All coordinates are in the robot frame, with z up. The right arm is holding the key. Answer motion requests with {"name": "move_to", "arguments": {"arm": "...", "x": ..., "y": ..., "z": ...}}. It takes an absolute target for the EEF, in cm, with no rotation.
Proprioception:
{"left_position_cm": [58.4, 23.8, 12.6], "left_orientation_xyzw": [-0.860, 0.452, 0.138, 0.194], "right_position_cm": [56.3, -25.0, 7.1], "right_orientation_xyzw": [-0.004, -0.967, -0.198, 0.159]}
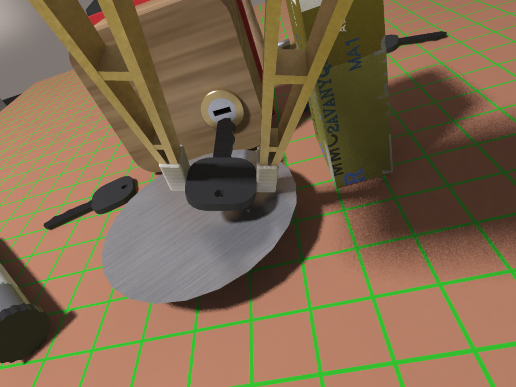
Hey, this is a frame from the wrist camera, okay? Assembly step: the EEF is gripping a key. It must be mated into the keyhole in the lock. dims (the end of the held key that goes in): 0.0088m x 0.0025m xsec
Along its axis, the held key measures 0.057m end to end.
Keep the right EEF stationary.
{"name": "move_to", "arguments": {"arm": "right", "x": 56.3, "y": -25.0, "z": 7.1}}
